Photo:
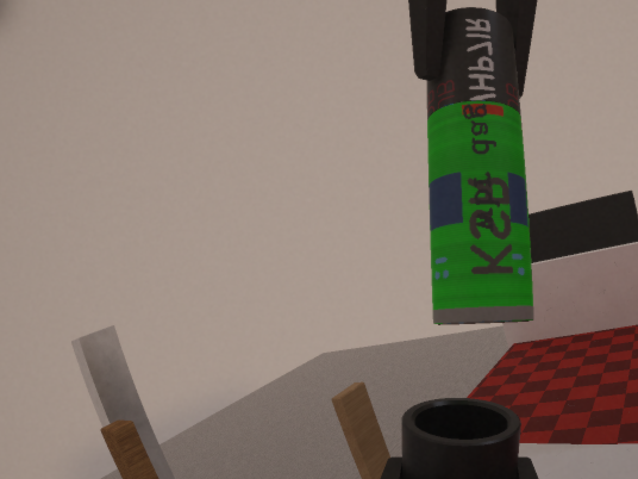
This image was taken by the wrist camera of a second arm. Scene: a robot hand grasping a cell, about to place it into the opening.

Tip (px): (483, 323)
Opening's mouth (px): (461, 417)
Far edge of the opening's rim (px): (462, 401)
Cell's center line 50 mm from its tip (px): (473, 101)
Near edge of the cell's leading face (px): (483, 323)
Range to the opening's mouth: 10.8 cm
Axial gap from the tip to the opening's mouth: 23.4 mm
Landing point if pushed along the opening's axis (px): (478, 426)
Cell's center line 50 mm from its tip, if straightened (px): (491, 84)
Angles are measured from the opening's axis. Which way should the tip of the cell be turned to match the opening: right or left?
Left
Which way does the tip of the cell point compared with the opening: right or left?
Right
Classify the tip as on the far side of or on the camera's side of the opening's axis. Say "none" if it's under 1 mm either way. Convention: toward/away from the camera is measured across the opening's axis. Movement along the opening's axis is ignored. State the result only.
Camera's side
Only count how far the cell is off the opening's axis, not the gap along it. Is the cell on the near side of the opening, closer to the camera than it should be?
Yes
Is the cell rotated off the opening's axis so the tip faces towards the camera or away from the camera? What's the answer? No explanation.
Towards
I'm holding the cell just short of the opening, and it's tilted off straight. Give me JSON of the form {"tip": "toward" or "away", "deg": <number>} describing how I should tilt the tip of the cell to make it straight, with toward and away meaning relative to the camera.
{"tip": "away", "deg": 11}
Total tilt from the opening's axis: 12°
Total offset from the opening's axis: 6.0 mm
